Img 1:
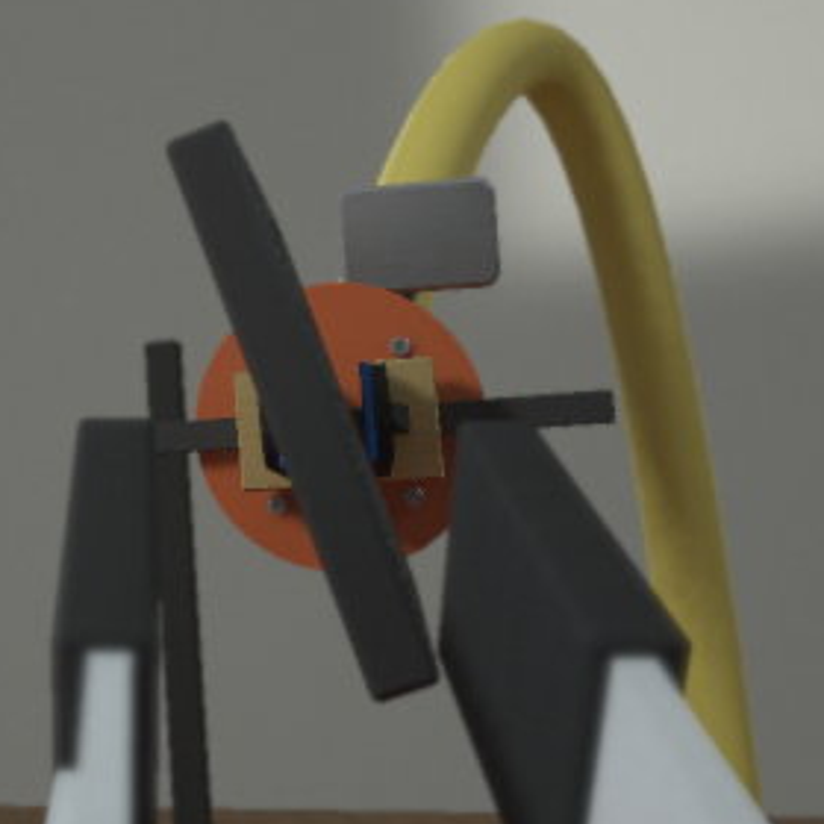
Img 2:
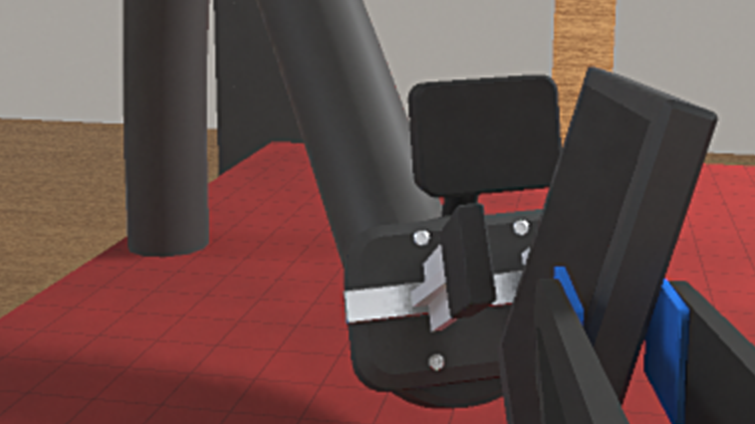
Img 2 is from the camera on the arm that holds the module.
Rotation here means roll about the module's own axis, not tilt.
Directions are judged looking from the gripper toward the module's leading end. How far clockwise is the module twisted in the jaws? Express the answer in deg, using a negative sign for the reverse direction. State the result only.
16
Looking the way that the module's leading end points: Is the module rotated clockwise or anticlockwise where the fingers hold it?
clockwise
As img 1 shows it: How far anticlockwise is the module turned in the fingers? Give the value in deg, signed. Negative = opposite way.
16
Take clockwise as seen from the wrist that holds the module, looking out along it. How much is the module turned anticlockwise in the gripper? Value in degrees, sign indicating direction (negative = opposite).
-16
